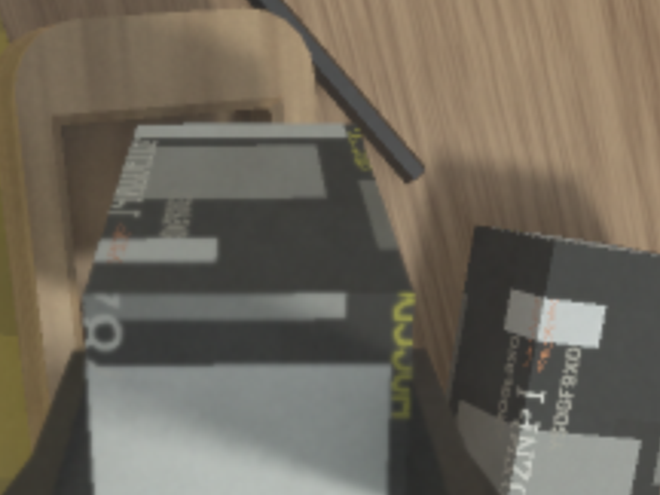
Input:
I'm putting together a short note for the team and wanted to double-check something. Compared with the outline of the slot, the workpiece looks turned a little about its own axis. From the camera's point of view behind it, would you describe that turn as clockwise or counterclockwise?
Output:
Clockwise

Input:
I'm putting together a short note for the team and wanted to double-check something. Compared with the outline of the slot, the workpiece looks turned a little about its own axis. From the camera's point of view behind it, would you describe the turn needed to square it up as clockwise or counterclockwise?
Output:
Counterclockwise

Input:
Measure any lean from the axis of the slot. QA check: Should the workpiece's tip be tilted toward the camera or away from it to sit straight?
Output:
The tip should be tilted 12° toward the camera.

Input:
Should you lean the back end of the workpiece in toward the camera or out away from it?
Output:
away

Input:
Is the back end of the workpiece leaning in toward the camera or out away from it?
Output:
toward

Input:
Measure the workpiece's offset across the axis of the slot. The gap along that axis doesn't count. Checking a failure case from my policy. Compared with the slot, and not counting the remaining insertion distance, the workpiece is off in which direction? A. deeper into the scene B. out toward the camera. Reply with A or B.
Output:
A

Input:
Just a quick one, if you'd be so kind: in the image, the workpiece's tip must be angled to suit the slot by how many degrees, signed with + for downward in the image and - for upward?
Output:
+16°

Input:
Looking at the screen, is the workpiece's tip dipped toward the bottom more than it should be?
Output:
No

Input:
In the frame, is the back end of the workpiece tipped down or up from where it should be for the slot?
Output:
down

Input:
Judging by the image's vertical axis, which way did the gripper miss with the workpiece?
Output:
Up

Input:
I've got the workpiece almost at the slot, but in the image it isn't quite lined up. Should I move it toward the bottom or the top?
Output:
bottom
